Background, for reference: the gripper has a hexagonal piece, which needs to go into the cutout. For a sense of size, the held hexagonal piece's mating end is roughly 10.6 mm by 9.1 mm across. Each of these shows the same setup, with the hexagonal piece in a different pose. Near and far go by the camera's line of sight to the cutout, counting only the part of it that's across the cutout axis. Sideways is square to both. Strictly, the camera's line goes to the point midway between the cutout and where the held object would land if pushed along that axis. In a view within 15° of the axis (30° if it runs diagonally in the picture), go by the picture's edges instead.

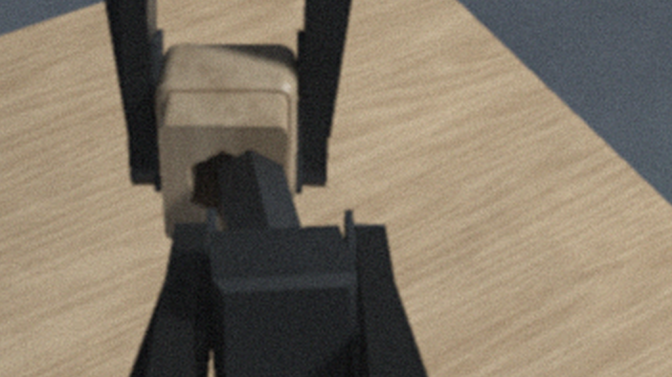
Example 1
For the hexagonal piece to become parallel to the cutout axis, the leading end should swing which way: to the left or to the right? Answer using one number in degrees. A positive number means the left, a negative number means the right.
-6
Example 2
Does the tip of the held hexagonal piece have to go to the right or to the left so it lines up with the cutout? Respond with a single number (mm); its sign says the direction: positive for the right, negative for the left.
-3.7
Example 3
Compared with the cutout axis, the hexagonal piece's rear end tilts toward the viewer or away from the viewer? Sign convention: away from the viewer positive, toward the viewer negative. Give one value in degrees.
-10
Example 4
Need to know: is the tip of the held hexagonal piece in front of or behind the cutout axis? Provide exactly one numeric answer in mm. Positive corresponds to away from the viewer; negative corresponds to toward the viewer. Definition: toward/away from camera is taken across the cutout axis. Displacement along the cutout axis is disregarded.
-1.2
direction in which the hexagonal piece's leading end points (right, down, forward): [-0.09, -0.40, 0.91]

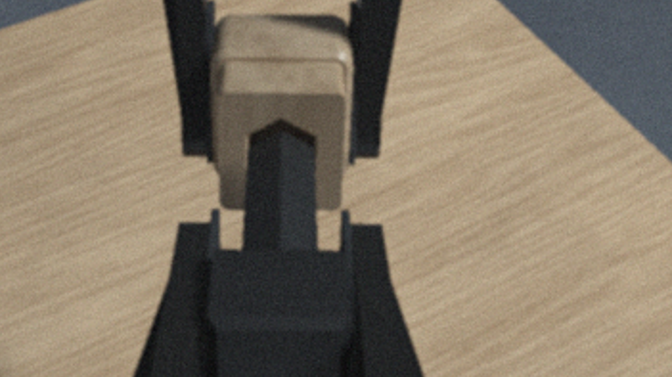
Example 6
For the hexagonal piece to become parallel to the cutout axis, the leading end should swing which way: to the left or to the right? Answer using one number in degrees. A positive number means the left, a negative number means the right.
0
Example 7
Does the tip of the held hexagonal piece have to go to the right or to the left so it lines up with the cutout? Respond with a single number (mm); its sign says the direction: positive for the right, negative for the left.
0.0
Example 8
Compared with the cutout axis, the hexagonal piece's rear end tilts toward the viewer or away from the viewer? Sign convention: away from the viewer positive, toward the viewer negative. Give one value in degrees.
0
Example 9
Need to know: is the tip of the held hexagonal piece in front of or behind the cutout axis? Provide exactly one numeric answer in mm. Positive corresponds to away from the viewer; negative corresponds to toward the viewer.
0.0
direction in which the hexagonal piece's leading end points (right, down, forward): [0.02, -0.55, 0.84]

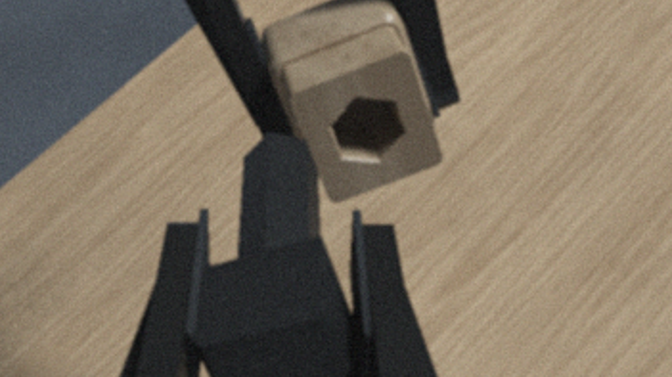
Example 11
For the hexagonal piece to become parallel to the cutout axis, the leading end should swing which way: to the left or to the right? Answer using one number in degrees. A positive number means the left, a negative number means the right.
8
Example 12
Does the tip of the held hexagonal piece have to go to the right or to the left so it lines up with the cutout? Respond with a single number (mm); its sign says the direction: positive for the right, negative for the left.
13.1
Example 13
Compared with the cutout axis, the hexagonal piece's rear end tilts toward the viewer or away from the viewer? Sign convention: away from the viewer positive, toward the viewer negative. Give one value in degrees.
0
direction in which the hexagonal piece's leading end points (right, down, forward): [0.02, -0.55, 0.84]

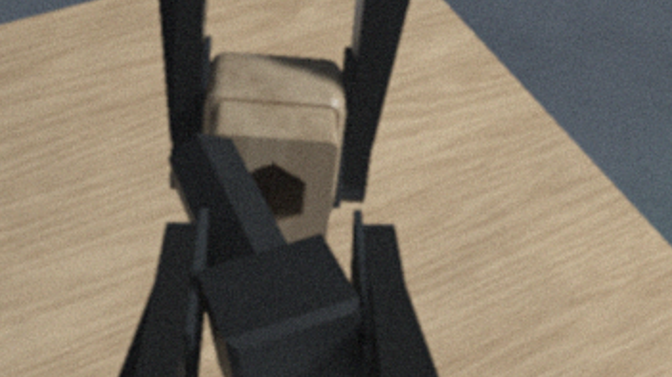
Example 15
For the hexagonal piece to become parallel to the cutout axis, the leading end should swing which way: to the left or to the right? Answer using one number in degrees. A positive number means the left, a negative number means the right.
-18
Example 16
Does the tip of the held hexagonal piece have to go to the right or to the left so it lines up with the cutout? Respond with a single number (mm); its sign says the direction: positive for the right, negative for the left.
9.6
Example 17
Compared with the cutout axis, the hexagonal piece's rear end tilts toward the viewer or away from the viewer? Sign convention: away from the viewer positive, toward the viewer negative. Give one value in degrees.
0
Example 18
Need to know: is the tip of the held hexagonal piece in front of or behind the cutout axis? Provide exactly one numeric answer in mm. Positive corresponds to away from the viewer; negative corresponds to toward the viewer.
-5.7
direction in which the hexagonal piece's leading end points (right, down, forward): [-0.29, -0.54, 0.79]

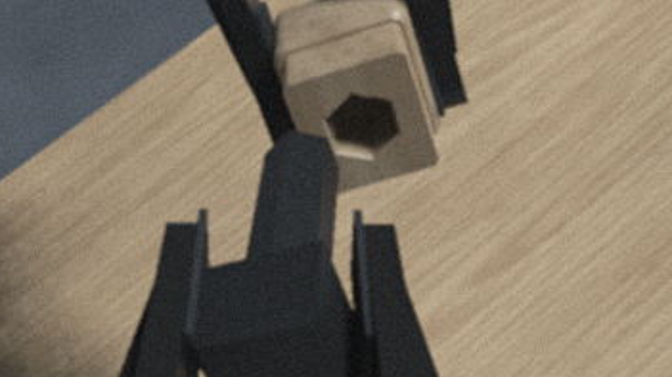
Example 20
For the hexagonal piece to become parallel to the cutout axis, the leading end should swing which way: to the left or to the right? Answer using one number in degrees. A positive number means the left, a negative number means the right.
5
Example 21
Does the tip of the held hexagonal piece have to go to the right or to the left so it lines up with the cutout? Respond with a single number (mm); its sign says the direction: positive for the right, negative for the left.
8.7
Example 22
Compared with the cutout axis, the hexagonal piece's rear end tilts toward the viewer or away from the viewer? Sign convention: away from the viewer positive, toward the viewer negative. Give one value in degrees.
1
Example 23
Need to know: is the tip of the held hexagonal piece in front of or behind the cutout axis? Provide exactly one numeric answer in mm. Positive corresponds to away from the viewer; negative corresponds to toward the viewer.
1.7
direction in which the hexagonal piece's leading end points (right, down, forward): [0.10, -0.57, 0.82]

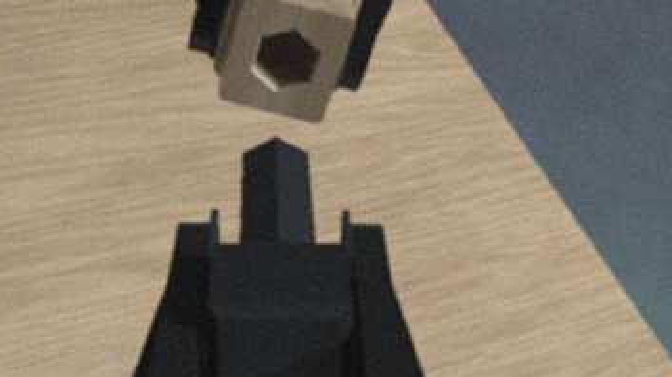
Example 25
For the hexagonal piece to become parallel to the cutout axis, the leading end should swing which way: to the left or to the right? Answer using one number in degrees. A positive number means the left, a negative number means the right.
-1
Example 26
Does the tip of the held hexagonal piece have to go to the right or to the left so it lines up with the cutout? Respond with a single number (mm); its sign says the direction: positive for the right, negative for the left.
1.3
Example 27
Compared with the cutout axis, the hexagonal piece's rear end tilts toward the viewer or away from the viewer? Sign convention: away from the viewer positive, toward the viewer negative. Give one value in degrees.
-3
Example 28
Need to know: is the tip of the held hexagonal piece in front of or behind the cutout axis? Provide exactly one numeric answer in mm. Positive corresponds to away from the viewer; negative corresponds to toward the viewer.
4.0
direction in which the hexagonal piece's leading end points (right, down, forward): [0.00, -0.50, 0.86]

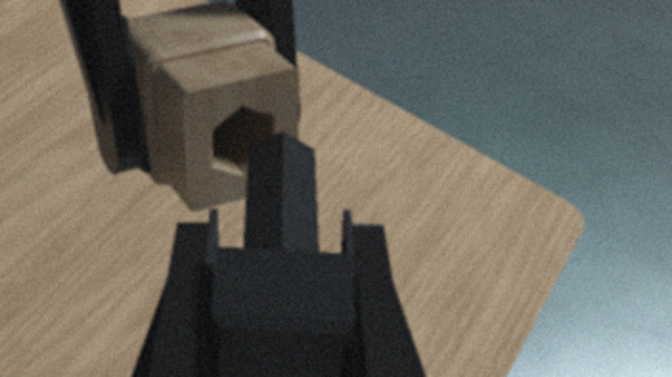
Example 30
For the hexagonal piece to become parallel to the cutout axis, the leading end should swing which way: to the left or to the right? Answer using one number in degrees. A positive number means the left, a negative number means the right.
22
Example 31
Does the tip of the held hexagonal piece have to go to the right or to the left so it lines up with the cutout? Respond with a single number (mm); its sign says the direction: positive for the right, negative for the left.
-1.5
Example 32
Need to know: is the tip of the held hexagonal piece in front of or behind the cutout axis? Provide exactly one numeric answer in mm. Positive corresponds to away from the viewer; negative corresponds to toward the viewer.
3.4
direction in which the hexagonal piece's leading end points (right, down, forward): [0.02, -0.55, 0.84]
